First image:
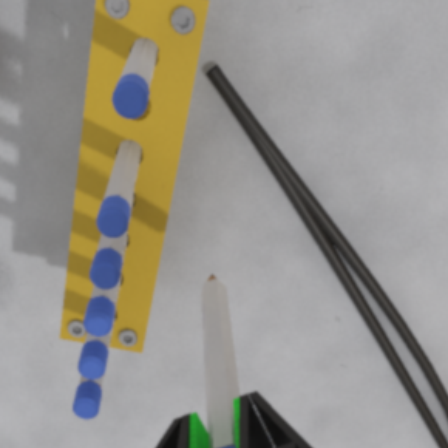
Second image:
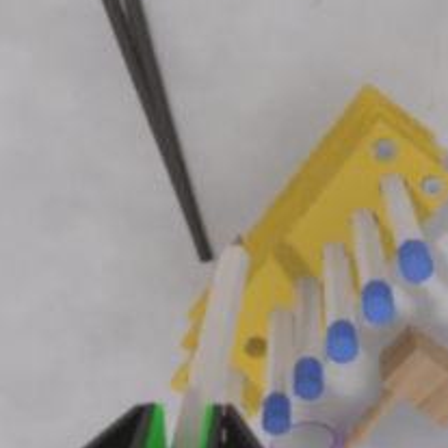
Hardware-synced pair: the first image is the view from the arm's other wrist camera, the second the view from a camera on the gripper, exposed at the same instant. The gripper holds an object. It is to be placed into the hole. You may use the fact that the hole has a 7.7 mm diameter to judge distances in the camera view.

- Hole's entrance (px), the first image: (136, 106)
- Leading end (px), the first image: (212, 275)
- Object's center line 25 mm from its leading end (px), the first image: (215, 312)
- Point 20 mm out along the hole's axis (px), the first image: (131, 125)
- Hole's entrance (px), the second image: (256, 347)
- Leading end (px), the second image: (239, 236)
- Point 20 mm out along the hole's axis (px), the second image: (253, 384)
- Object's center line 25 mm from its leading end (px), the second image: (228, 286)
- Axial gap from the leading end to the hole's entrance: 20 mm
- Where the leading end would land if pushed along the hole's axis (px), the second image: (244, 207)
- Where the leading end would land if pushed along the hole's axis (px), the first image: (210, 246)
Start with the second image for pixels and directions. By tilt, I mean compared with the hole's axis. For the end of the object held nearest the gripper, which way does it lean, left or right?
left
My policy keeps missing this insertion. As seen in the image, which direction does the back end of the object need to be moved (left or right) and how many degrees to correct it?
Right, 2 degrees
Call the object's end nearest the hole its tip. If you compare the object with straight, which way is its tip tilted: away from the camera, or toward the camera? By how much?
Toward the camera, 4 degrees
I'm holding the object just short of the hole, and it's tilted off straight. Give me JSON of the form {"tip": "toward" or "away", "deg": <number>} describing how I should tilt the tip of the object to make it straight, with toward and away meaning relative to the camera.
{"tip": "away", "deg": 4}
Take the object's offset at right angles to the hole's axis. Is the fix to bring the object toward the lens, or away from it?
Away from the lens, 44 mm.
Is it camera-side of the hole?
Yes.
